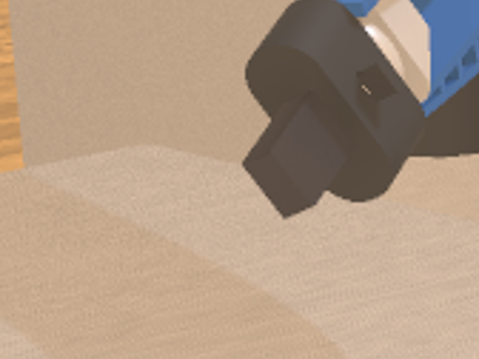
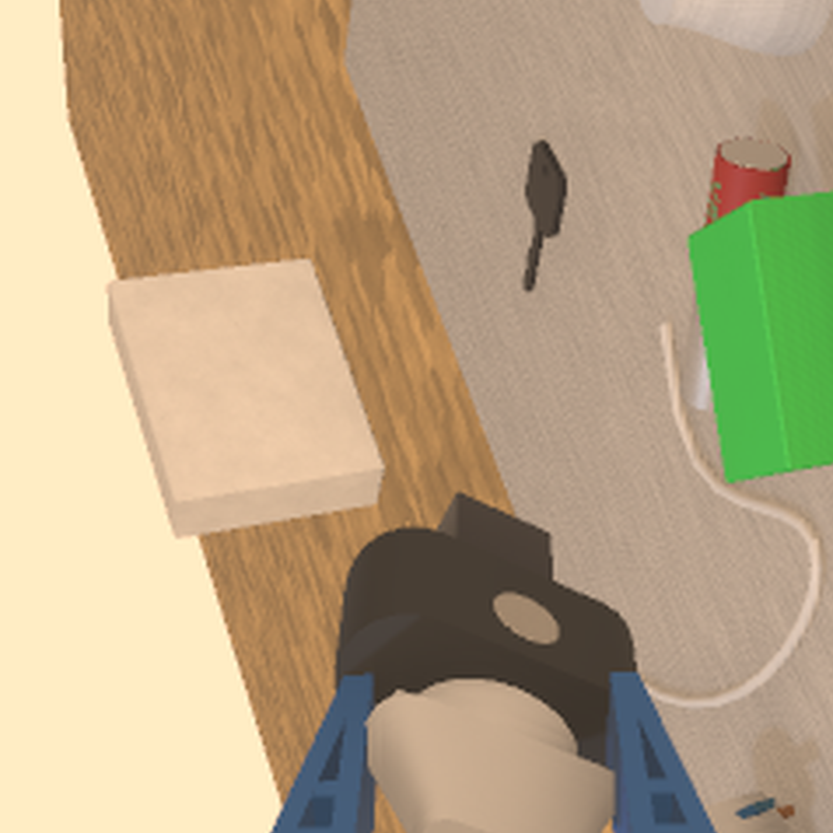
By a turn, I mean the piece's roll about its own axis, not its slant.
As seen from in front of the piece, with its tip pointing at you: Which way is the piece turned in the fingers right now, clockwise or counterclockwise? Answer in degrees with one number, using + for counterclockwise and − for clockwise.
27
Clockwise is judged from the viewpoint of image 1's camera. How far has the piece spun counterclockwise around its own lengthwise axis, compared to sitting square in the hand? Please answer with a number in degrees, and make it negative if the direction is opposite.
27
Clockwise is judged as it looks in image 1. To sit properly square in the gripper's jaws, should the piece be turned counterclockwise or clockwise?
clockwise
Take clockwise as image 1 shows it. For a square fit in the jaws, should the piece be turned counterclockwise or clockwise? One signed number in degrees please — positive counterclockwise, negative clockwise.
-27
